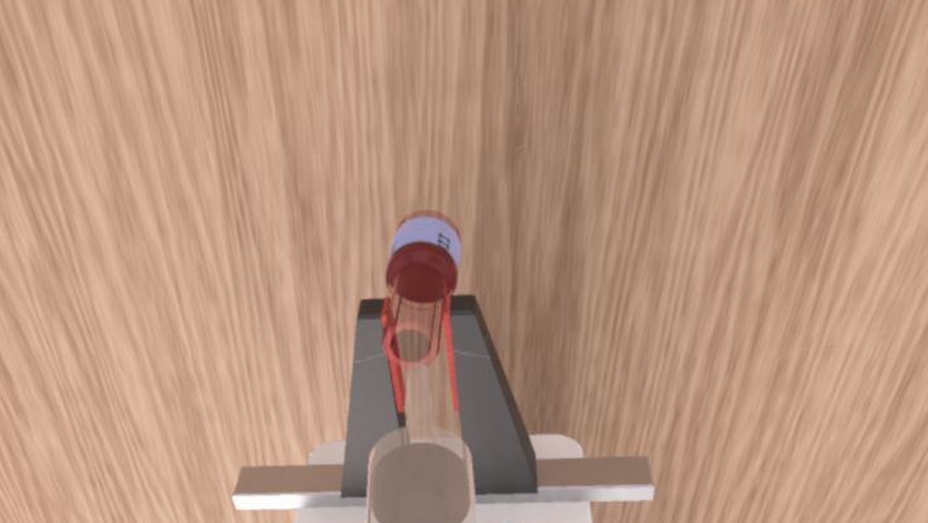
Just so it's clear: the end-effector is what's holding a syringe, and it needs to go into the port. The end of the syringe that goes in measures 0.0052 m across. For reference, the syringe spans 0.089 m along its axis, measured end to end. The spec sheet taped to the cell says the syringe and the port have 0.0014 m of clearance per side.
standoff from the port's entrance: 5 mm
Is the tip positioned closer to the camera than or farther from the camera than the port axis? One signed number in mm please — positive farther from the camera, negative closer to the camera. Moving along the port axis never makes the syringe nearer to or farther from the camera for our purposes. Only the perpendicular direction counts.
2
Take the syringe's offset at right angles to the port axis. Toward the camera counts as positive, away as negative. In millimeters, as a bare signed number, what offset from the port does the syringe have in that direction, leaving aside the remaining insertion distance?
-2
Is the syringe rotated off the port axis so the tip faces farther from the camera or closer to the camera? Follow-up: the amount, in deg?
1° closer
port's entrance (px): (410, 346)
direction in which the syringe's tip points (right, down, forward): [-0.04, -0.55, 0.84]
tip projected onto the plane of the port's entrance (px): (420, 357)
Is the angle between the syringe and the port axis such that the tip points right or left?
left
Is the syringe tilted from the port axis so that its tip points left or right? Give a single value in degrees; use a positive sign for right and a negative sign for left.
-6
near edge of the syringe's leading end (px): (420, 363)
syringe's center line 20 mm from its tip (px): (420, 444)
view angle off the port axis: 35°
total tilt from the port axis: 6°
